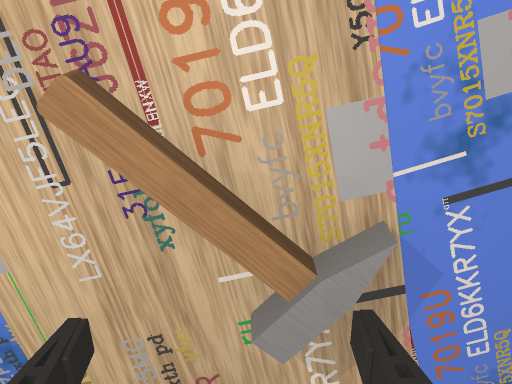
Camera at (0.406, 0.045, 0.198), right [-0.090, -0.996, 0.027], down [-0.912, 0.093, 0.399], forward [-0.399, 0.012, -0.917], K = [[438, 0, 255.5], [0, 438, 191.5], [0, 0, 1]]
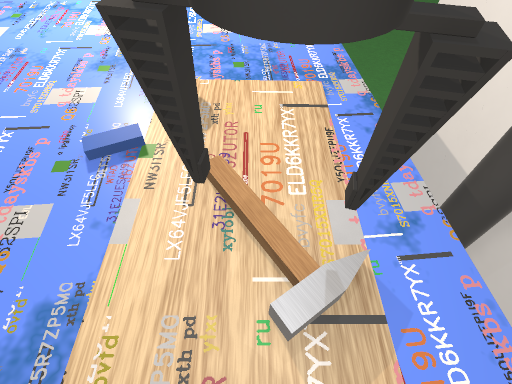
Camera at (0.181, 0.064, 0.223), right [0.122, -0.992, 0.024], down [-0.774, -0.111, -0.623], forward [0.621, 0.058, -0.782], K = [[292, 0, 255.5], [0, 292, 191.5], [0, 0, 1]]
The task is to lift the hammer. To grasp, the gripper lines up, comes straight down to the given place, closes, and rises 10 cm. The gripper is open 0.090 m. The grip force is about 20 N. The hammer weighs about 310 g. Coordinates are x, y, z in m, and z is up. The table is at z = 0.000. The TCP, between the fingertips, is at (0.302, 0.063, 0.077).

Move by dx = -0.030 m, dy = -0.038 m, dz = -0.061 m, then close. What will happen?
It's held firmly, and lifts cleanly.

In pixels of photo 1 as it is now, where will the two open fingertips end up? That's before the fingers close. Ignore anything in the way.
(221, 289) and (399, 284)

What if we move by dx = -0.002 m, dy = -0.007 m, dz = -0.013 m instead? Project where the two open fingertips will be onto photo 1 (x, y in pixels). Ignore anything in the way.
(121, 312) and (361, 305)

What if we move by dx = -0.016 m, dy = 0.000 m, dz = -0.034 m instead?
(125, 309) and (333, 303)
